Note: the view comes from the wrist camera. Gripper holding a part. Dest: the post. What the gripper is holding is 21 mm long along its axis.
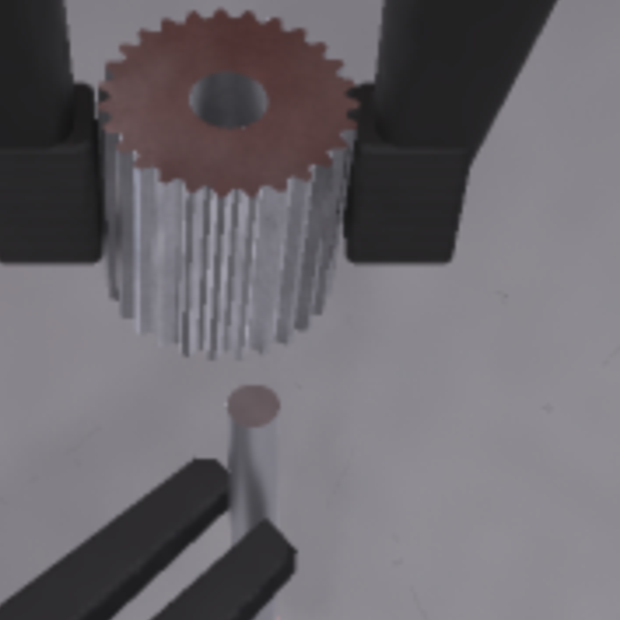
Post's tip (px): [253, 405]
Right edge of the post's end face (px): [279, 405]
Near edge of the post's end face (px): [253, 427]
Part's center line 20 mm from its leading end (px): [228, 108]
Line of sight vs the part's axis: 43°
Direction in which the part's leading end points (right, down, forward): [-0.04, 0.45, 0.89]
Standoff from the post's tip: 22.1 mm
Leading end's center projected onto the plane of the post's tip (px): [223, 408]
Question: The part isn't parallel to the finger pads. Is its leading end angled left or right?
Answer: Left
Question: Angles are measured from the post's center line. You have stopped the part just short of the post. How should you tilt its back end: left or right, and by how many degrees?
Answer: Left, 4°
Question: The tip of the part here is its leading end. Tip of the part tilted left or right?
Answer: Left
